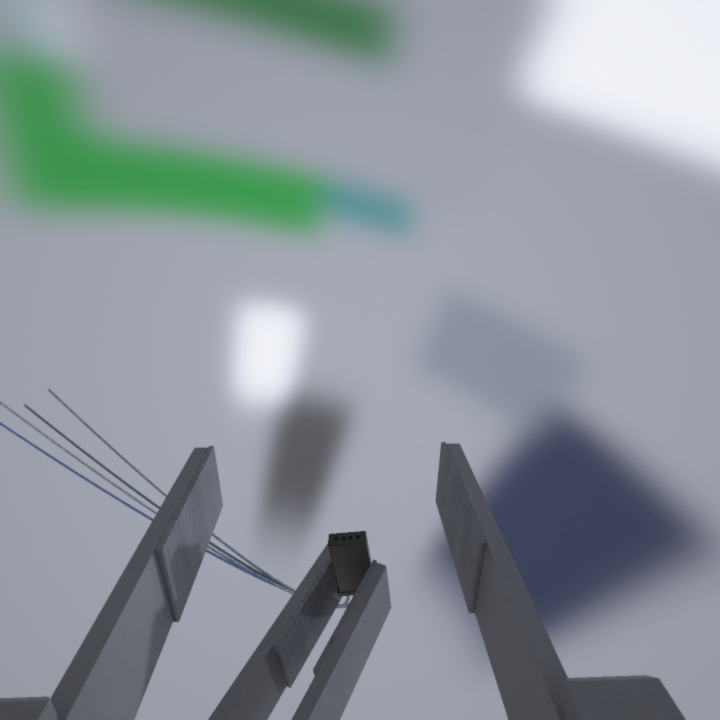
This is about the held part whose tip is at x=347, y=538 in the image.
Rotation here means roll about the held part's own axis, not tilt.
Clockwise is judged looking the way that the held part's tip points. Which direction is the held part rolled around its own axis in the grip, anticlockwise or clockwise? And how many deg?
Clockwise, 28 degrees

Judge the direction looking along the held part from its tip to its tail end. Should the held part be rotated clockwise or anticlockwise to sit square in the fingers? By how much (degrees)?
Clockwise, 28 degrees

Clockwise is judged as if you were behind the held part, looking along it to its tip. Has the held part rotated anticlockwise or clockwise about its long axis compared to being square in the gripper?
Clockwise

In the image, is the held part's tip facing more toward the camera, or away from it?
Toward
